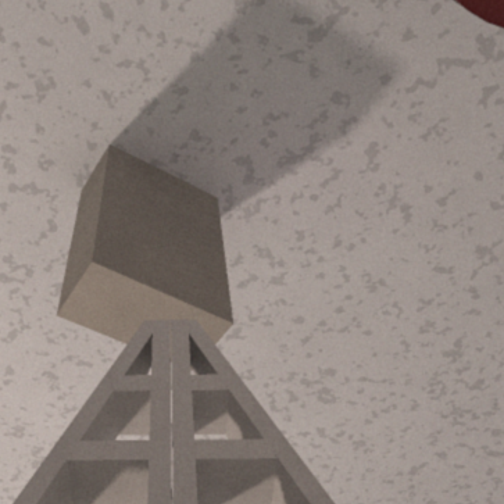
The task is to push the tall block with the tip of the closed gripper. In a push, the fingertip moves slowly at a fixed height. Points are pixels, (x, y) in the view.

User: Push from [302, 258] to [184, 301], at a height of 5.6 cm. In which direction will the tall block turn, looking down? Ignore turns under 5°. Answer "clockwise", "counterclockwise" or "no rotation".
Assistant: clockwise
